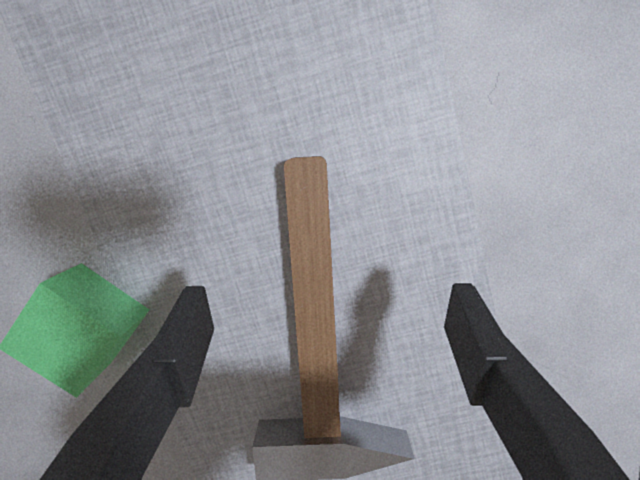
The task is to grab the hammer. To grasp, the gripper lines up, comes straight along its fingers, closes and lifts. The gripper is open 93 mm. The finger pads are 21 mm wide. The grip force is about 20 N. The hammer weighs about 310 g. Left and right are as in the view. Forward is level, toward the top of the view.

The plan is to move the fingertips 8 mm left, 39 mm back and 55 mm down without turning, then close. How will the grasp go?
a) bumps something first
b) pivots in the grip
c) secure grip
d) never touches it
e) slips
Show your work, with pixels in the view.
Open fingertips: [227, 334] and [397, 333]
Their height above the table: 9 mm
Way in: clear.
The fingers overlap it by 13 mm from their tips.
Width at the pads: 21 mm
Once gripped, the pads press on it head-on.
Weight: about 310 g
Center of mass: [318, 433]
The pads can hold that.
Answer: c

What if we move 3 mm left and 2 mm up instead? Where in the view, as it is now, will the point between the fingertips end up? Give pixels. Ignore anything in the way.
[320, 308]

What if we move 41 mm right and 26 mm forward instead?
[436, 242]
